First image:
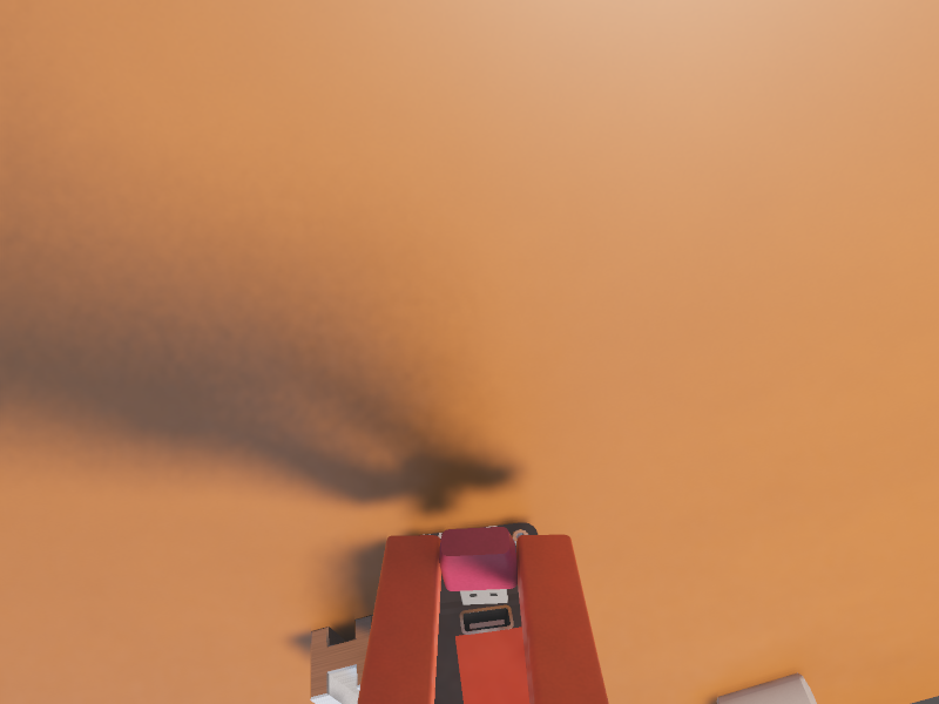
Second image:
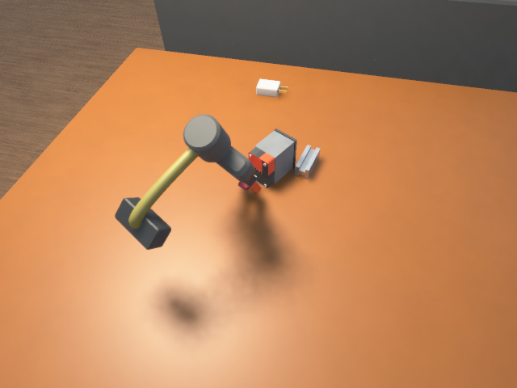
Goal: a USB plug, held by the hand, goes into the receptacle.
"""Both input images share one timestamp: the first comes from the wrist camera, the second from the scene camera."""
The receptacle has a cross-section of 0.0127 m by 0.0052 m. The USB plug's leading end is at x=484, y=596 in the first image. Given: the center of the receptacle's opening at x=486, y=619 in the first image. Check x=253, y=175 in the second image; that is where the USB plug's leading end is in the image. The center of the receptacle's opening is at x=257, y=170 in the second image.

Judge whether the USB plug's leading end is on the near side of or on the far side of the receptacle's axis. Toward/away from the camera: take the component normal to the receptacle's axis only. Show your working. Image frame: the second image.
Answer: The second image: leading end at x=253, y=175, receptacle at x=257, y=170
The first image: leading end at x=484, y=596, receptacle at x=486, y=619
Let g be the gap along the axis, d the offset away from the second image's camera, and s the offset downward in the second image
s ≈ 1.4 mm
In the second image it looks 9.2 mm out along the axis: 0.87 g + 0.5 d = 9.2
In the first image it looks 5.9 mm out along the axis: 0.4 g + 0.85 d + 0.35 s = 5.9
Solving: g = 9.5 mm, d = 1.9 mm
Answer: far side

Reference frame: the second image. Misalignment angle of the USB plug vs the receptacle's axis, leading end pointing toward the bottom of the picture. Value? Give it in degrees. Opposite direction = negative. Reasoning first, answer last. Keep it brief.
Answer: Leading end at x=253, y=175
30 mm back along its center line: x=242, y=187
If it were straight, that would be at x=240, y=186
The difference has a component of 1.4 px toward the bottom of the picture
At about 0.65 px/mm, that's 1.4 / 0.65 = 2.2 mm
Its rear end leans asin(2.2 / 30) = 4° that way, so its leading end points toward the top of the picture
Answer: -4

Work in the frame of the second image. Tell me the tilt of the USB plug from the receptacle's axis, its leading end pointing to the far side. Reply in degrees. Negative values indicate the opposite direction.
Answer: 3

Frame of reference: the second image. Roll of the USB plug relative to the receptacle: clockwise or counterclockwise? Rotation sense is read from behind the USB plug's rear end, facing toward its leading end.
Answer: clockwise
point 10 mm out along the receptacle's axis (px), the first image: x=487, y=603
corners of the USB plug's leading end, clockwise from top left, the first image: x=462, y=589, x=507, y=587, x=507, y=603, x=462, y=605
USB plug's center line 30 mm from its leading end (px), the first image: x=475, y=541
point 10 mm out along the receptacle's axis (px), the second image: x=253, y=174
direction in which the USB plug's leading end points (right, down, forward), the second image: [0.60, -0.62, 0.50]
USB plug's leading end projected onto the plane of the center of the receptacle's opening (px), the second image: x=258, y=171
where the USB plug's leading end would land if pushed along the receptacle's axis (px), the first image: x=484, y=611
